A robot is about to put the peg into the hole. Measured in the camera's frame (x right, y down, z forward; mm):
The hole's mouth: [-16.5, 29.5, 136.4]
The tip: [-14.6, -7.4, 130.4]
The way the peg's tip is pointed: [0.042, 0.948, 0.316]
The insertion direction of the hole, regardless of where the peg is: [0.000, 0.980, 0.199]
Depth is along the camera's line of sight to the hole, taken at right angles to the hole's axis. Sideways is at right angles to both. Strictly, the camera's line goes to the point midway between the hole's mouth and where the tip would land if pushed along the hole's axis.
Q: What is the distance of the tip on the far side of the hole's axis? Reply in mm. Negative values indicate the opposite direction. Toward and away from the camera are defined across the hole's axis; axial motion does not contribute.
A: 1
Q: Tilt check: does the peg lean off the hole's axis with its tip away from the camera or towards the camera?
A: Away
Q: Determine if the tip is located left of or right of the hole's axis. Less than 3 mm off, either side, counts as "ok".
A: ok
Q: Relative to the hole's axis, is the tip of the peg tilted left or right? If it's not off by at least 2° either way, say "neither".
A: Right
